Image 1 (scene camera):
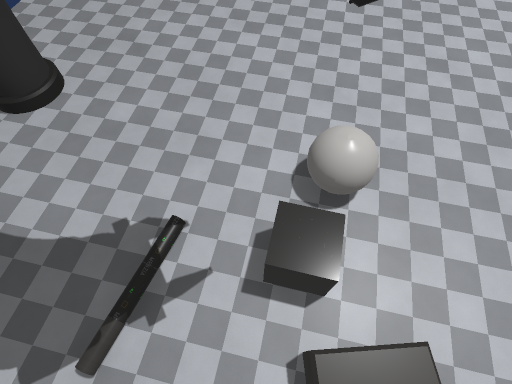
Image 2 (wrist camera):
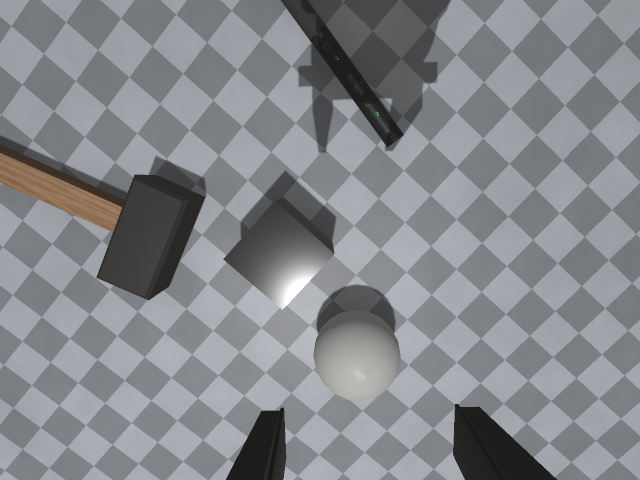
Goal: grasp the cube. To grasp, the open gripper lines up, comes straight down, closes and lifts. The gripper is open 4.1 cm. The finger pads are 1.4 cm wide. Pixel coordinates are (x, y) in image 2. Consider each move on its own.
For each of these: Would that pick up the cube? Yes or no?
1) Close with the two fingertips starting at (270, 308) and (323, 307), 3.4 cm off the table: No
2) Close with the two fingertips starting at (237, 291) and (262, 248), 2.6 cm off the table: No
